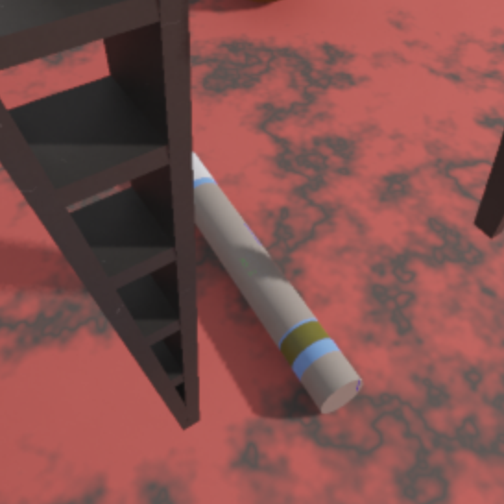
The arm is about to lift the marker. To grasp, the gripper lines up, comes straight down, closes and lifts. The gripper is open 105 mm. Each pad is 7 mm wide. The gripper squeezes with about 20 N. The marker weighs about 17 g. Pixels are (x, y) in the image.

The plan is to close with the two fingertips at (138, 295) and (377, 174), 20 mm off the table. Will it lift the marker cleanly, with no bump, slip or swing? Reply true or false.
false
